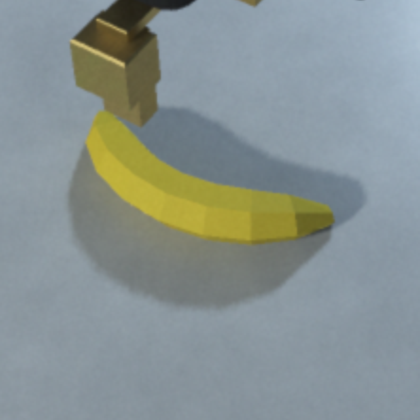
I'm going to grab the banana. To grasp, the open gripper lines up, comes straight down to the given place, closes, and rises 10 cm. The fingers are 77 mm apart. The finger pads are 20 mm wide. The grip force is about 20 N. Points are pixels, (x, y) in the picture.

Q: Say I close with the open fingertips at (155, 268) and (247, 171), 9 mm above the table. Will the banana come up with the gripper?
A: Yes
